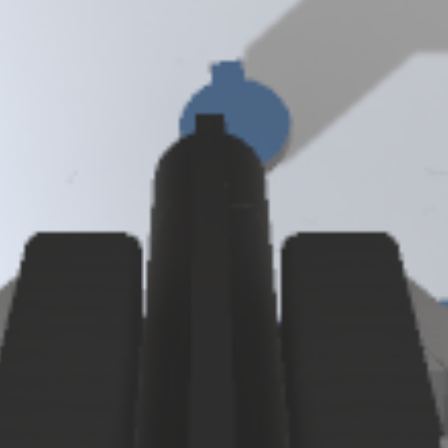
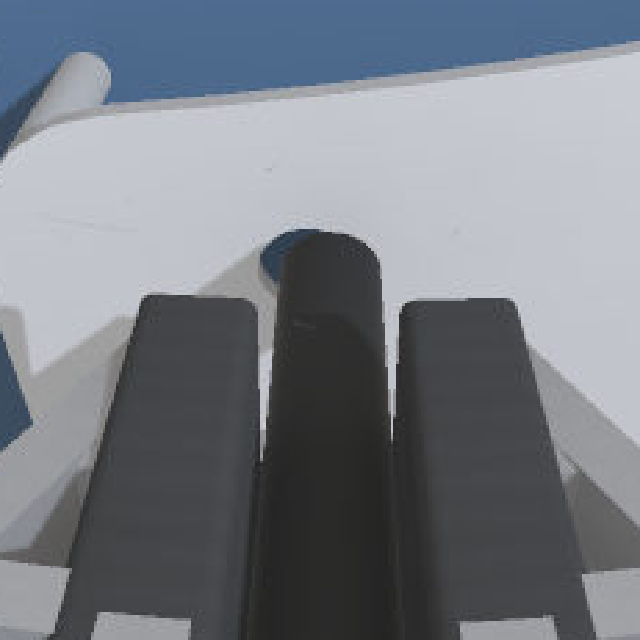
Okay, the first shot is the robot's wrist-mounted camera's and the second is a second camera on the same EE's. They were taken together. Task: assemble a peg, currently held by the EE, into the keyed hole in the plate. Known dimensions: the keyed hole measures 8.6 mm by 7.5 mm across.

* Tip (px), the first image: (209, 180)
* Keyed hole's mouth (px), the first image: (235, 131)
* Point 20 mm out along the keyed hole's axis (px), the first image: (242, 269)
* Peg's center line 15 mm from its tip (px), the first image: (210, 289)
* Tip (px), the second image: (330, 271)
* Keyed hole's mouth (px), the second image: (308, 269)
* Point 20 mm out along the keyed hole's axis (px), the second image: (299, 449)
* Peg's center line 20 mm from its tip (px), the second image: (327, 462)
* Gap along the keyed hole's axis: 3 mm
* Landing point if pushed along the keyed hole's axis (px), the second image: (330, 246)
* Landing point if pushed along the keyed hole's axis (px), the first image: (209, 160)
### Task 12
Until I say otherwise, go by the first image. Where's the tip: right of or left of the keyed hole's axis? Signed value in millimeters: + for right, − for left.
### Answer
-2
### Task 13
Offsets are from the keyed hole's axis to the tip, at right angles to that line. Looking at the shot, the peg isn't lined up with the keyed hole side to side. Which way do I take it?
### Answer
Right
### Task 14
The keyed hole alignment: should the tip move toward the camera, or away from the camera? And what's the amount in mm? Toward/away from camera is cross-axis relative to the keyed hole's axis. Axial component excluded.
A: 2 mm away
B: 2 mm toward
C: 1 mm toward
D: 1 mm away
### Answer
B
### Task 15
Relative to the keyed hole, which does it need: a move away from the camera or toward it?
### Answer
toward
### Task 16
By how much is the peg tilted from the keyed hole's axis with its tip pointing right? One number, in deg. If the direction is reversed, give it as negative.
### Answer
0
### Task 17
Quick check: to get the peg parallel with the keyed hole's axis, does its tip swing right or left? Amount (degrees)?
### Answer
0 deg
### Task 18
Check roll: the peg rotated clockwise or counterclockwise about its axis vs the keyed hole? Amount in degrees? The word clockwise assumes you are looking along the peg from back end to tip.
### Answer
8 deg clockwise
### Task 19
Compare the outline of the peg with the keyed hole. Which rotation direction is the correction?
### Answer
Counterclockwise
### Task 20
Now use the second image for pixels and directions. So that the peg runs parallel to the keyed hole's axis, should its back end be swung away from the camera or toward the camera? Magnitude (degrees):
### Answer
0 deg
